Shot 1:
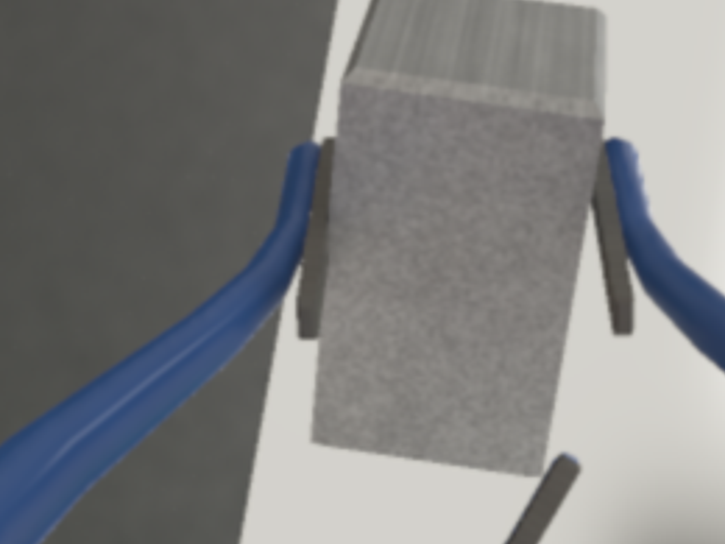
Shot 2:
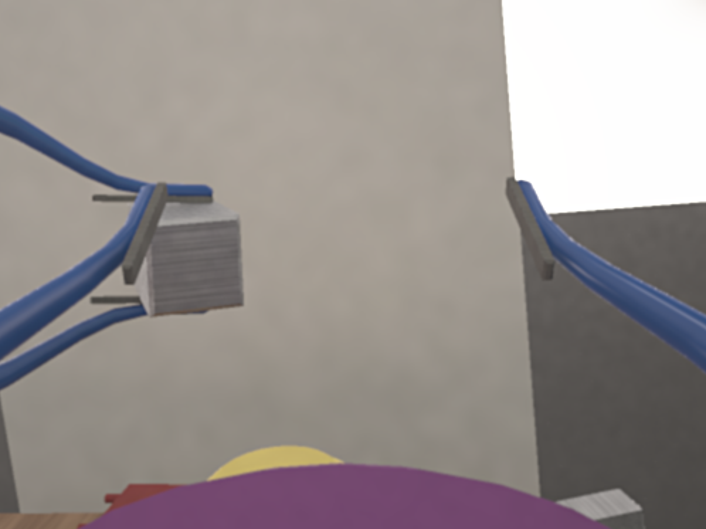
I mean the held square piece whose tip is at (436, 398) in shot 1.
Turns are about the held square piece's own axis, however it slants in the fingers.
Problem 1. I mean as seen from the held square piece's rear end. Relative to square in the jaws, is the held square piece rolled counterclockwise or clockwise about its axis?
clockwise
